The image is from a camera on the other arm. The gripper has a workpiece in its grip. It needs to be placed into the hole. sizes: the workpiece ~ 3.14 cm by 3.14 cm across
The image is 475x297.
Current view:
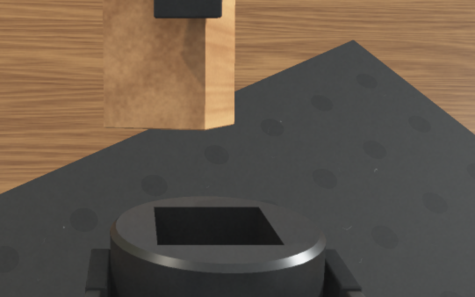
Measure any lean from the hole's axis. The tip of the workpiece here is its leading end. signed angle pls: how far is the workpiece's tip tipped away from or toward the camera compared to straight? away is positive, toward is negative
-6°

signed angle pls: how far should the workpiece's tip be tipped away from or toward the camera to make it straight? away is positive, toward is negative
+6°

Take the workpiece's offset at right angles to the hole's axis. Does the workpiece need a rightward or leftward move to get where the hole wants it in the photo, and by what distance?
Rightward, 13.4 mm

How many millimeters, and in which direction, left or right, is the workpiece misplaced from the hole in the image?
13.4 mm, left
